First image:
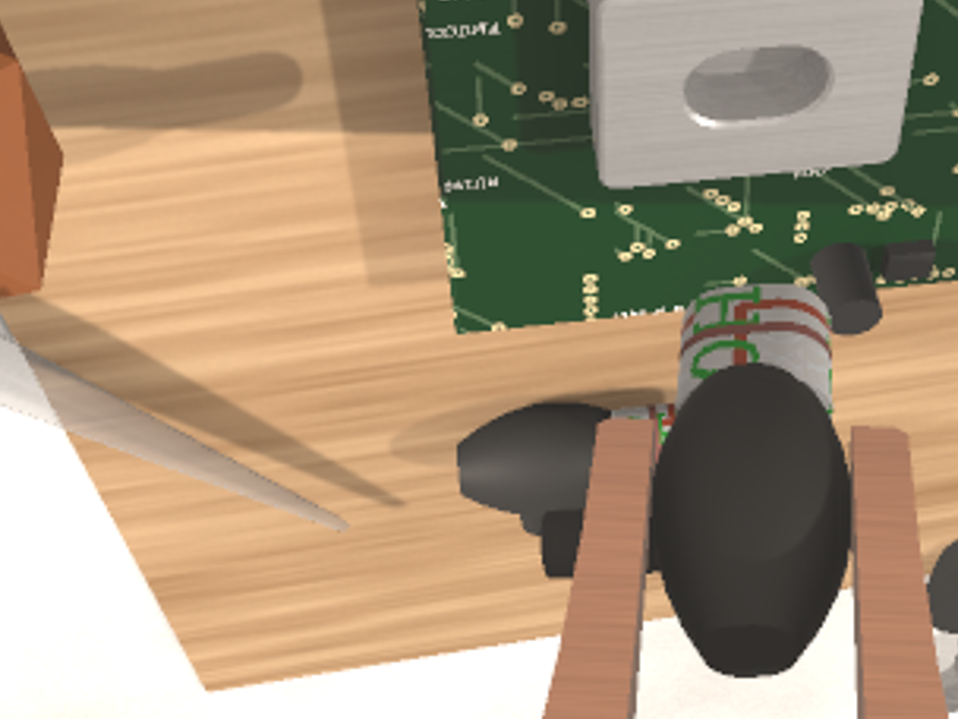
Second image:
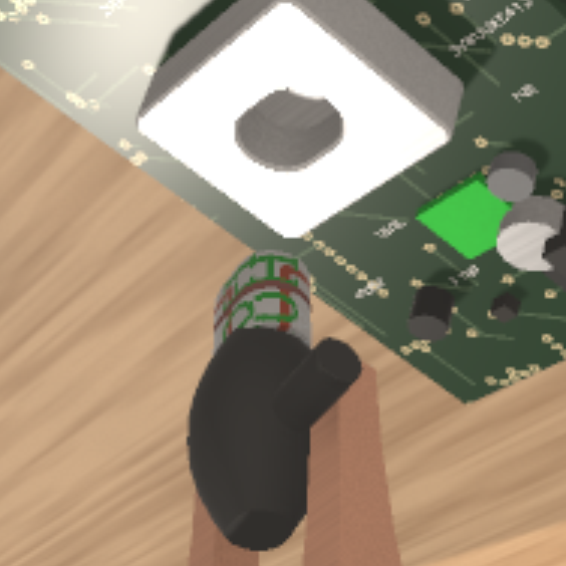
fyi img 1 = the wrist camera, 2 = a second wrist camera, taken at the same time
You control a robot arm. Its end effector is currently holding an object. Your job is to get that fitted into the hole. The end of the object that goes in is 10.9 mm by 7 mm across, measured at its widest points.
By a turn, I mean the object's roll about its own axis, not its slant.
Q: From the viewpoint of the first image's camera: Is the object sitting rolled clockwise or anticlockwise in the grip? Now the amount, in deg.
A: anticlockwise, 9°
